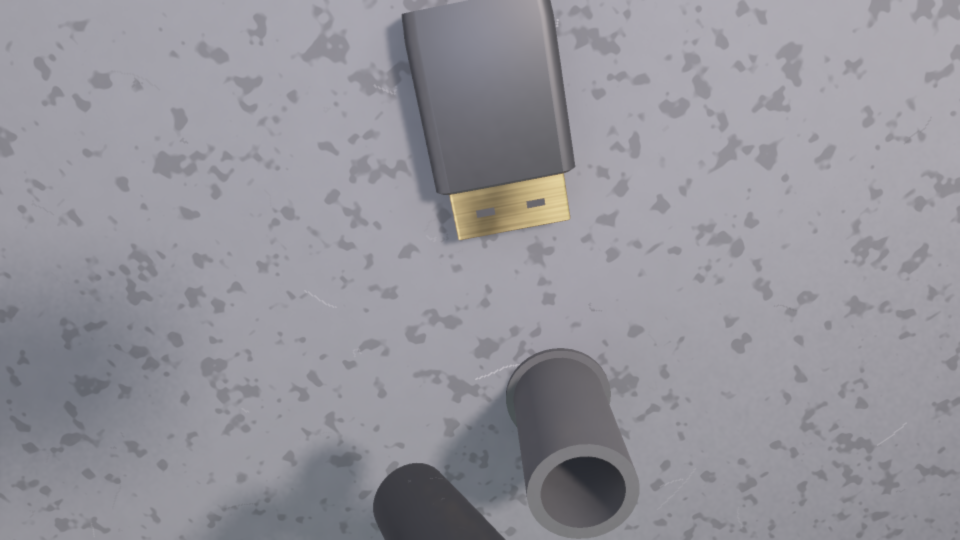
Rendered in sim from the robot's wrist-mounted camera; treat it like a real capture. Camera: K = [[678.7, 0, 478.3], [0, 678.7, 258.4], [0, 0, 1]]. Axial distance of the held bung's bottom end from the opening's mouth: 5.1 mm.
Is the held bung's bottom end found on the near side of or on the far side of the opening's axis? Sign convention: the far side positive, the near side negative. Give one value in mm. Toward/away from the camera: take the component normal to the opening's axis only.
-6
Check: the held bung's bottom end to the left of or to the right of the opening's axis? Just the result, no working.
Left
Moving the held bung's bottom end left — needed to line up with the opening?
No
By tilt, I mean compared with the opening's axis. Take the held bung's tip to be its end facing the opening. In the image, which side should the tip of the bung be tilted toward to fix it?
Right
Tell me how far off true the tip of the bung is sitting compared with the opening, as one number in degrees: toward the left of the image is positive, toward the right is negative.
23.8°
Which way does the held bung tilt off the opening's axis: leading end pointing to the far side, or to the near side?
Far side
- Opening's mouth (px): (583, 492)
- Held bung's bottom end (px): (411, 500)
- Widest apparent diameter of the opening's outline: 86 px
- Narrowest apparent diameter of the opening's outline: 71 px
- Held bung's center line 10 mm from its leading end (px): (428, 524)
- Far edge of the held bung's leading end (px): (416, 534)
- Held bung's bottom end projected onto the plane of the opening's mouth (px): (412, 484)
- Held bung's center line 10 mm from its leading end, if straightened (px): (407, 535)
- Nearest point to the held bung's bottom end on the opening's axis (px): (587, 508)
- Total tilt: 25.0°
